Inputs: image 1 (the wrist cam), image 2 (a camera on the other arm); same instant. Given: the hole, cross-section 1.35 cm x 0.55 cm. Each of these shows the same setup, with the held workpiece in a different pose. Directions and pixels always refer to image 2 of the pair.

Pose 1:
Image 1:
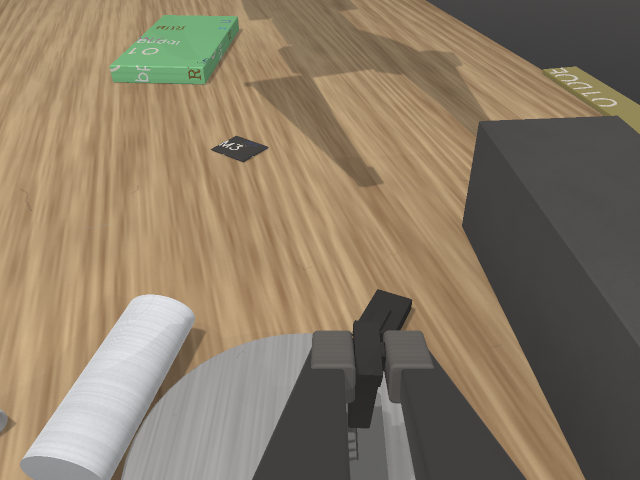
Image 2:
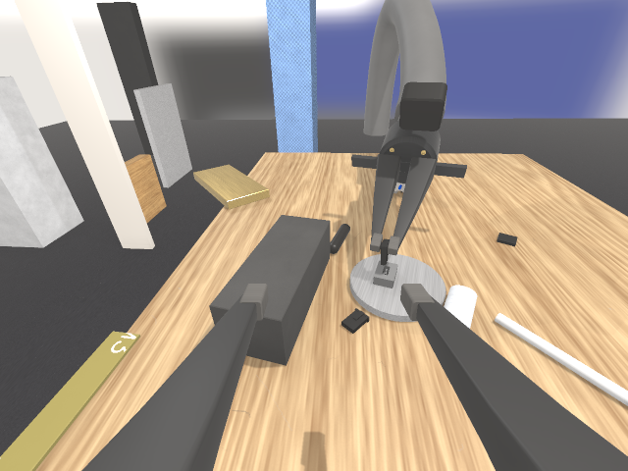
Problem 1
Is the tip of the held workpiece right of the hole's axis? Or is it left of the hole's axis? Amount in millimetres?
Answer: left, 2.7 mm
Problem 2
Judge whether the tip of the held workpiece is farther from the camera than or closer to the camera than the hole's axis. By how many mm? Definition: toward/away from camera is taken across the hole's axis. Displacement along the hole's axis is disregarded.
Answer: closer, 0.9 mm
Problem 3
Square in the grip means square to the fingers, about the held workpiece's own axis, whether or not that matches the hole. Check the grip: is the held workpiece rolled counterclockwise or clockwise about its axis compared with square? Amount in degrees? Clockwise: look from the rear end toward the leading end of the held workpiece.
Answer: clockwise, 0.1°
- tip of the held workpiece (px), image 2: x=384, y=261

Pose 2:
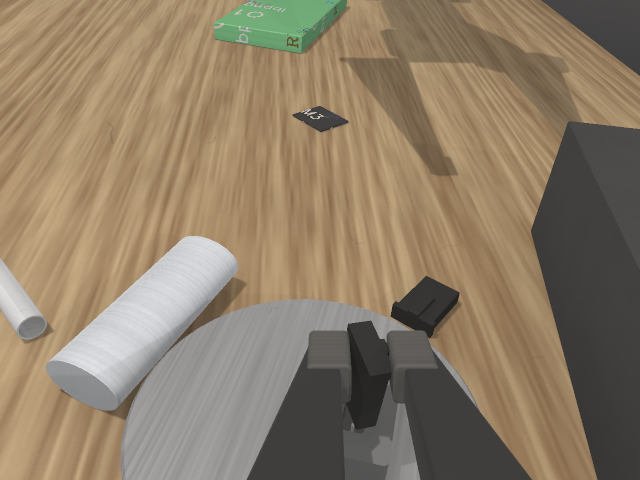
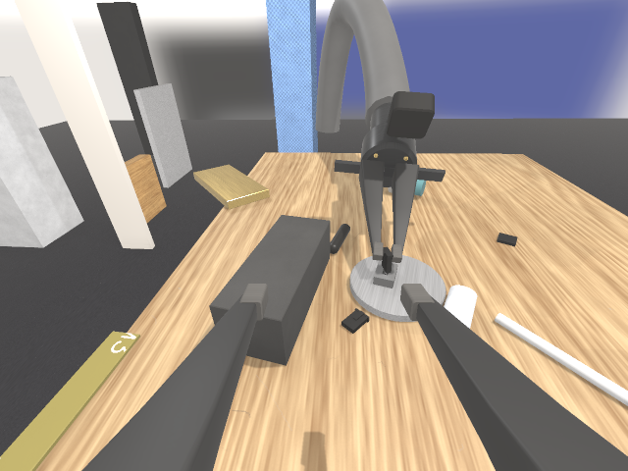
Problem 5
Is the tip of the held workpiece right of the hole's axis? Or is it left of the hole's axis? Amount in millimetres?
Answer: 0.0 mm
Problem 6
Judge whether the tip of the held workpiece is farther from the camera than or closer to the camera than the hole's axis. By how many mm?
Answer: farther, 0.2 mm
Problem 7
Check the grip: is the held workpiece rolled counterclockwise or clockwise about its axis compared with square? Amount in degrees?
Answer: counterclockwise, 16.7°
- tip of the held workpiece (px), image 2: x=386, y=269

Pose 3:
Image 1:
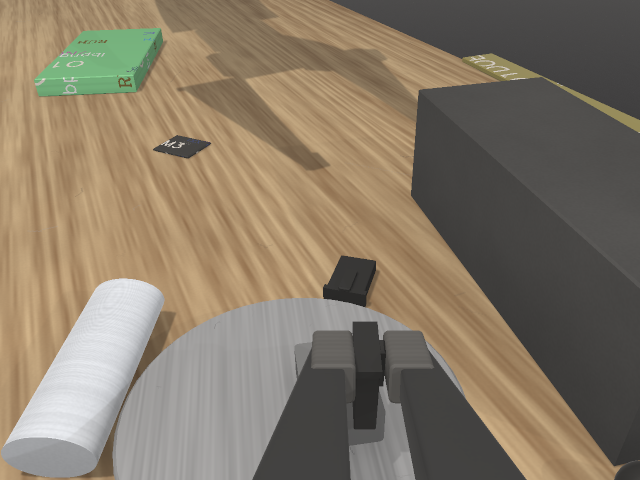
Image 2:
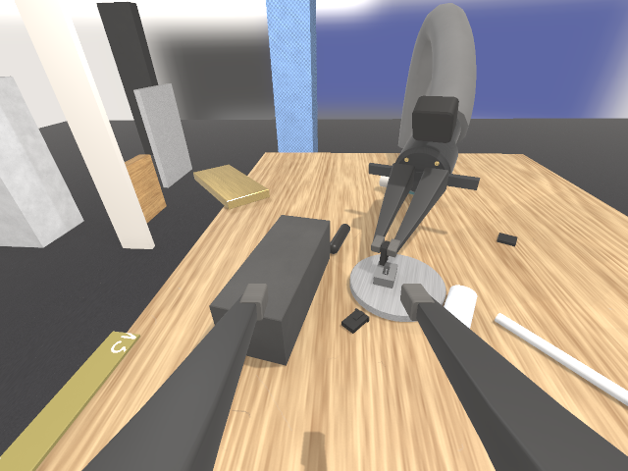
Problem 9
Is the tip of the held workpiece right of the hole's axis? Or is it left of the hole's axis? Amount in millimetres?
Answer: left, 3.4 mm
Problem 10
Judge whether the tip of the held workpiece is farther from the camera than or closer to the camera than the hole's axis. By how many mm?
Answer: farther, 11.1 mm
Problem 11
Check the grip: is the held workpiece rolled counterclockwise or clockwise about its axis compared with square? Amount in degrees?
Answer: 0.0°
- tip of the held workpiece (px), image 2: x=383, y=262
